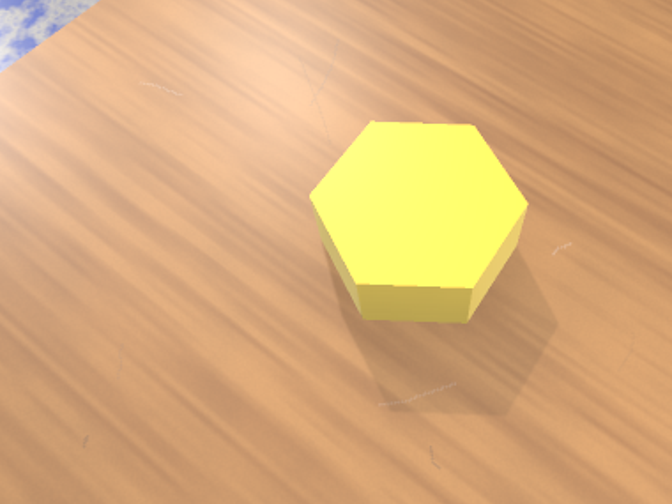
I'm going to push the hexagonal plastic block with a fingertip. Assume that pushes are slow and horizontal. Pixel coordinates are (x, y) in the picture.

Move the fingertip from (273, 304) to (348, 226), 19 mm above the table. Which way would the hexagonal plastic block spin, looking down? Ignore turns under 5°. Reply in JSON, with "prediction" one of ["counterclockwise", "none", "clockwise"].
{"prediction": "clockwise"}
